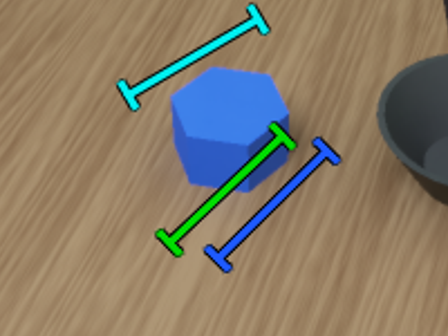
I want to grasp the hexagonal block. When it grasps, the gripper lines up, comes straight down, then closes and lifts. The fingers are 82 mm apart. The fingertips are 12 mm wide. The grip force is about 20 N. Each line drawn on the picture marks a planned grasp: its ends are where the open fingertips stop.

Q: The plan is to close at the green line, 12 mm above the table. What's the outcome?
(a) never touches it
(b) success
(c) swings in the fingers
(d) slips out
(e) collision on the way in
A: e
